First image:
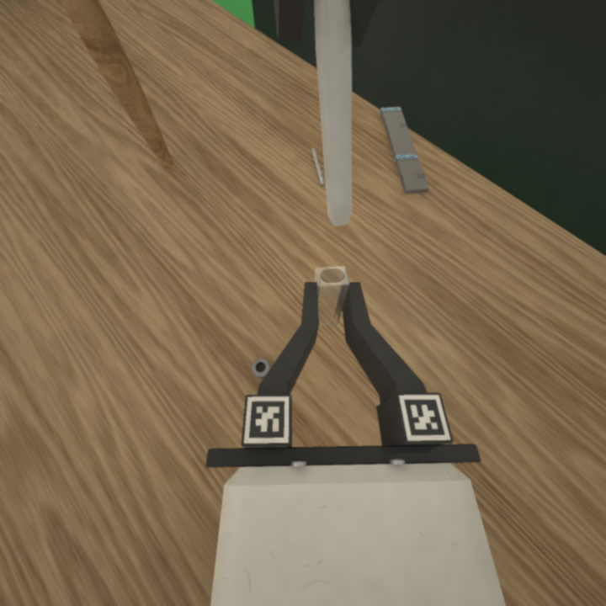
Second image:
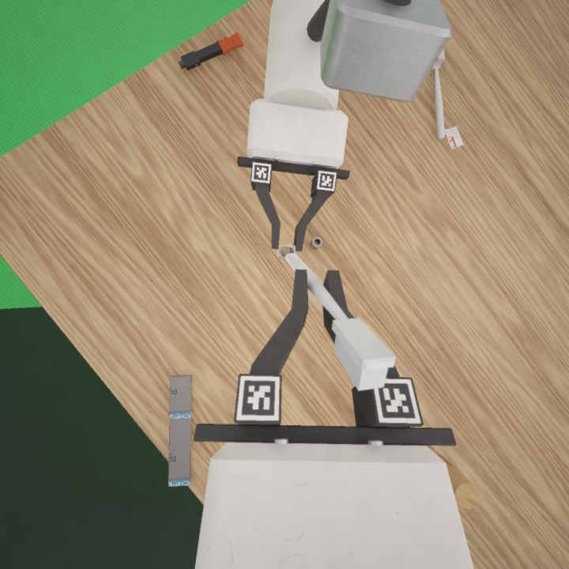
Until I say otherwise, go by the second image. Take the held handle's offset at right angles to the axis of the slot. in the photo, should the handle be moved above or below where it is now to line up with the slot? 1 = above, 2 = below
1
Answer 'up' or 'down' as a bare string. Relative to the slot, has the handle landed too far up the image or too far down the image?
down
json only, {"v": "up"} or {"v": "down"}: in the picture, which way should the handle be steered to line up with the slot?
{"v": "up"}
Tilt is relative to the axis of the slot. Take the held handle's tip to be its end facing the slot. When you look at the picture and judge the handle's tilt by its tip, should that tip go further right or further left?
The tip should go further right.
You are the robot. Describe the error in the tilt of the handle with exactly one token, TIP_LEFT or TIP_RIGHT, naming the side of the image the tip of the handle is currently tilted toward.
TIP_LEFT
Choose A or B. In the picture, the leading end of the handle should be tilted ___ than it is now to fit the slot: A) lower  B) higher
A
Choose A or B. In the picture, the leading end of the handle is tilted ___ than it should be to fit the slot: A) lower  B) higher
B
